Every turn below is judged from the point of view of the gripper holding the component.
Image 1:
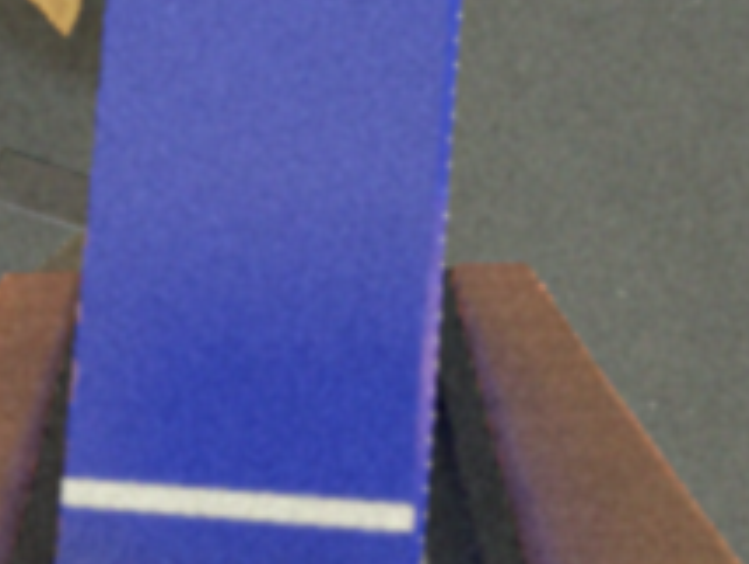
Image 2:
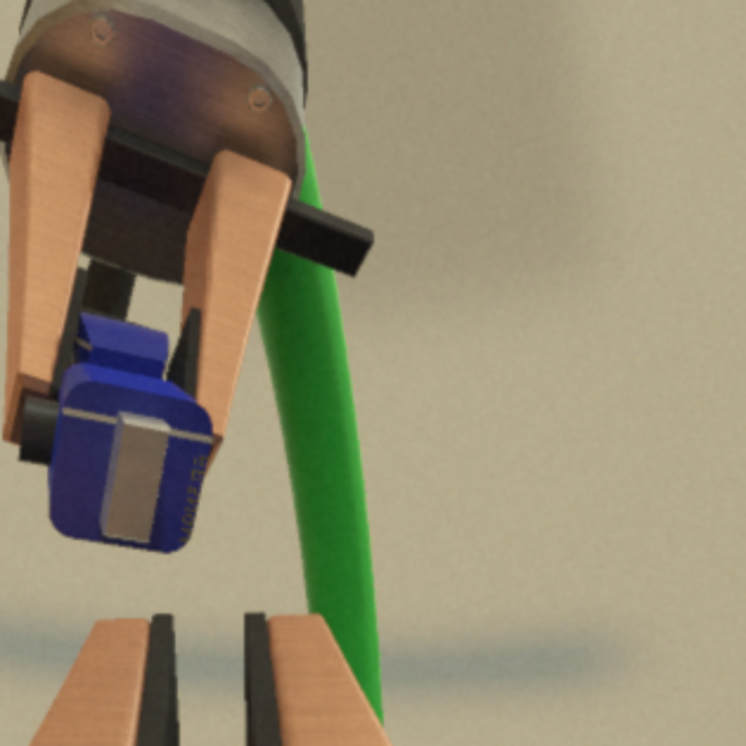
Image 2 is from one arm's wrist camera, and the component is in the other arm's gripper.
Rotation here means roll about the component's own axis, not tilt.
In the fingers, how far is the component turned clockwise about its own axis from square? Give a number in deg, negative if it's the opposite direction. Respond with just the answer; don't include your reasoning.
+6
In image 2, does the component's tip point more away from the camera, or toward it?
toward
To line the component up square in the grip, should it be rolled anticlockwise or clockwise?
anticlockwise
